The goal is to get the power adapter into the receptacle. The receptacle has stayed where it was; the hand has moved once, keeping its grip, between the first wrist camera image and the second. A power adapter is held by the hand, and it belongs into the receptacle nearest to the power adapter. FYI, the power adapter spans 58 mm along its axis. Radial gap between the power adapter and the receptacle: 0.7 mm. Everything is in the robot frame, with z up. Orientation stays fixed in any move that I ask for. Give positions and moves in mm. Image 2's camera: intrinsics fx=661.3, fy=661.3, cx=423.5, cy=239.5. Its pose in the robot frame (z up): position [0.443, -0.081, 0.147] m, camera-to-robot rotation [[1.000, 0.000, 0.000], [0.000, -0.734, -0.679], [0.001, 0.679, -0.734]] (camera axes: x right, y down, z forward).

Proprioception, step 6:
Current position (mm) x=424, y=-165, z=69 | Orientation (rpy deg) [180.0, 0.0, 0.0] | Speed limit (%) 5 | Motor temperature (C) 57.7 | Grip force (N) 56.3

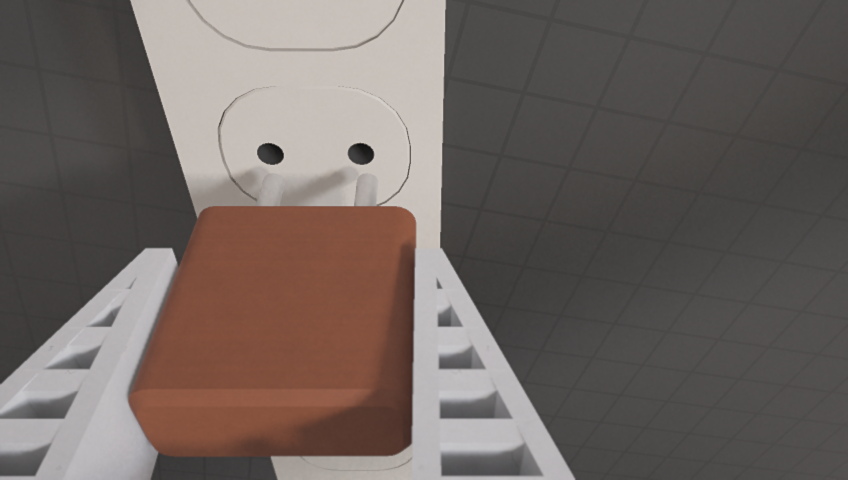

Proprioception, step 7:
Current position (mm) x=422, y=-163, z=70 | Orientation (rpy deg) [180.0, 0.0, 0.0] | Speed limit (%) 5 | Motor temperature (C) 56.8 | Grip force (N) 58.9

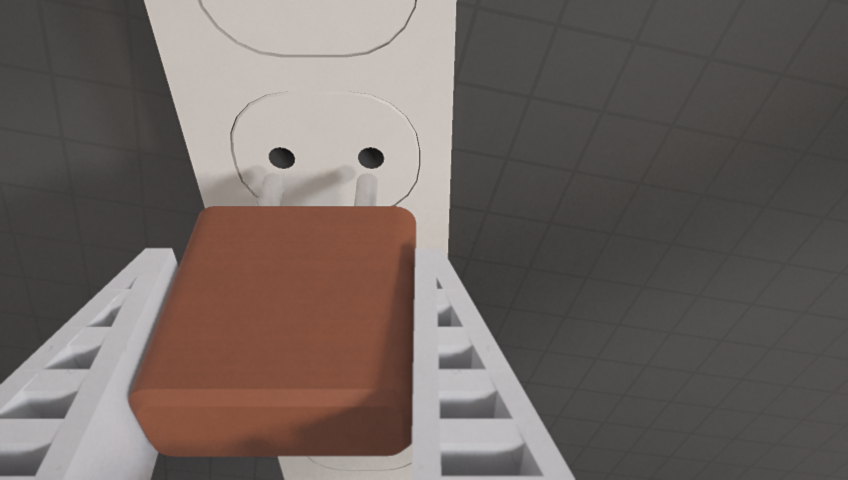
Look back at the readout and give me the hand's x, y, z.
x=422, y=-163, z=70

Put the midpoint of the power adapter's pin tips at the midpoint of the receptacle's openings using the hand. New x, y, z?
x=422, y=-163, z=62

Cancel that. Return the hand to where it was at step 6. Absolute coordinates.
x=424, y=-165, z=69
